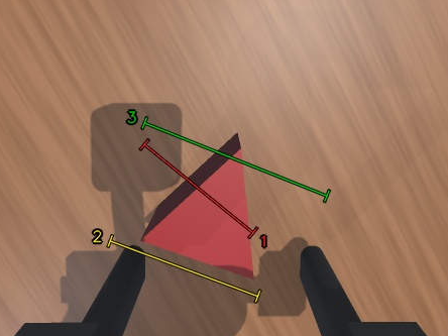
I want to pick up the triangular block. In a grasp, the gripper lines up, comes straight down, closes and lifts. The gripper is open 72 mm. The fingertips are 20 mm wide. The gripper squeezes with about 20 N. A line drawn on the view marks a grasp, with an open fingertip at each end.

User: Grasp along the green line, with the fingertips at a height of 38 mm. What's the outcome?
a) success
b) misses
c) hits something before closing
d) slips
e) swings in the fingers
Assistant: b
